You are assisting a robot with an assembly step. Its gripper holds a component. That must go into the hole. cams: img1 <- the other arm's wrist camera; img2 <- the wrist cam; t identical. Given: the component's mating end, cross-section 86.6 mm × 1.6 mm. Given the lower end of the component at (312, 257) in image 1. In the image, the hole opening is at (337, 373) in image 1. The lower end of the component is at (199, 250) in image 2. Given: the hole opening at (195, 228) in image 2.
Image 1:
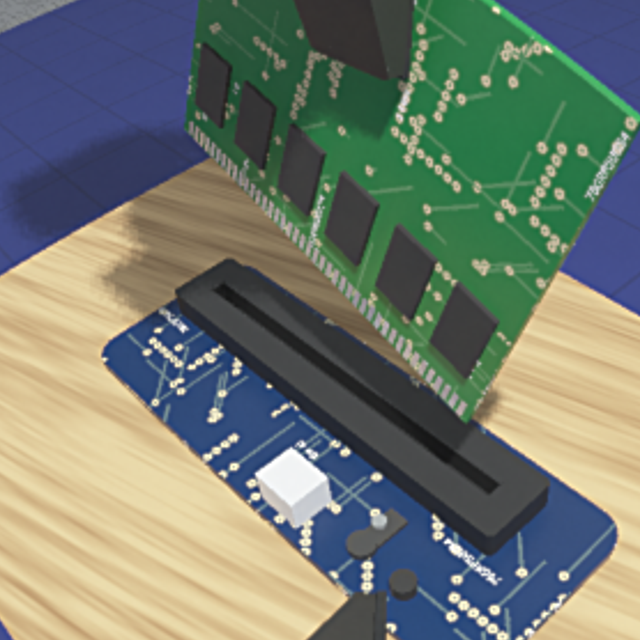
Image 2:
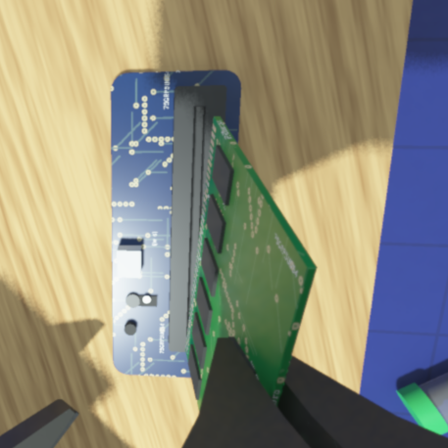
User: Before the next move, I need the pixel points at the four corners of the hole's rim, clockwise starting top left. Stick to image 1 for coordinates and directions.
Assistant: (212, 289), (224, 282), (499, 482), (486, 493)

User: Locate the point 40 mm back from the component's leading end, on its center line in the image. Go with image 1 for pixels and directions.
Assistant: (357, 88)

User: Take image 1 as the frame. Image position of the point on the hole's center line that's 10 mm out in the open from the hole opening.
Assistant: (332, 339)

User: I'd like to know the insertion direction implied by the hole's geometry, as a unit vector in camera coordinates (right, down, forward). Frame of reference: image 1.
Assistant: [0.05, 0.67, 0.74]

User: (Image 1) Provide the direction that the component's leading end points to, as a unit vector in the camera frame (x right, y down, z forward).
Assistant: [-0.24, 0.54, 0.81]

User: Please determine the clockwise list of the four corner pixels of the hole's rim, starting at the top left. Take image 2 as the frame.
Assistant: (194, 107), (205, 107), (196, 335), (187, 335)

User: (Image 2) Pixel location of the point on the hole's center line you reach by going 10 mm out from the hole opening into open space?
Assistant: (197, 235)

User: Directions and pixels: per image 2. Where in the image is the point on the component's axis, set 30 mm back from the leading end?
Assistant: (221, 315)

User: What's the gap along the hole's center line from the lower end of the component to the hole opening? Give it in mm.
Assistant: 32 mm

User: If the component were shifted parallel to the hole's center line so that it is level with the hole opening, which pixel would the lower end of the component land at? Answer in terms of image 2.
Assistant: (192, 225)

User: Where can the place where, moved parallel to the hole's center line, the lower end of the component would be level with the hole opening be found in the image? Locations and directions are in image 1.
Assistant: (329, 373)

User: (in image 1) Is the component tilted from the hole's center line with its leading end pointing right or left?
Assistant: Left

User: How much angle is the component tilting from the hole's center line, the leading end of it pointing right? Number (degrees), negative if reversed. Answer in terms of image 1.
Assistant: -15

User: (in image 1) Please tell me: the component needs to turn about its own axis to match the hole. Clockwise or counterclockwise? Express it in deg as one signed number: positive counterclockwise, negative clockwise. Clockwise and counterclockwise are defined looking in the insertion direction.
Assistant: 1

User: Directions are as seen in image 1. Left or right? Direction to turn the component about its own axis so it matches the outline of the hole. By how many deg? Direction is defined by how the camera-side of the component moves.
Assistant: Right, 1°

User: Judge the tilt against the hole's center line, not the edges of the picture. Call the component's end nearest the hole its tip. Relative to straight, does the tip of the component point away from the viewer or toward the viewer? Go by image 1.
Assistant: away

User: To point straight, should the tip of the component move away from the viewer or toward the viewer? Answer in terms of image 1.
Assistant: toward

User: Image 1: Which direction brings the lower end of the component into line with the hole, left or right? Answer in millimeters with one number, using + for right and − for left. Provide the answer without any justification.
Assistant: 2

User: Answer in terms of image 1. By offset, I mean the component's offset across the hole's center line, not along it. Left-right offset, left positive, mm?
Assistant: 2 mm

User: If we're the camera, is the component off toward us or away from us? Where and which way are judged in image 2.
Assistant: toward us

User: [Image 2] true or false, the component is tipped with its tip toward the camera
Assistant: true

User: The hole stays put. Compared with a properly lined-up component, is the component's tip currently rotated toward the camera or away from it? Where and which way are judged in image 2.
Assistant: The tip is rotated 19° toward the camera.
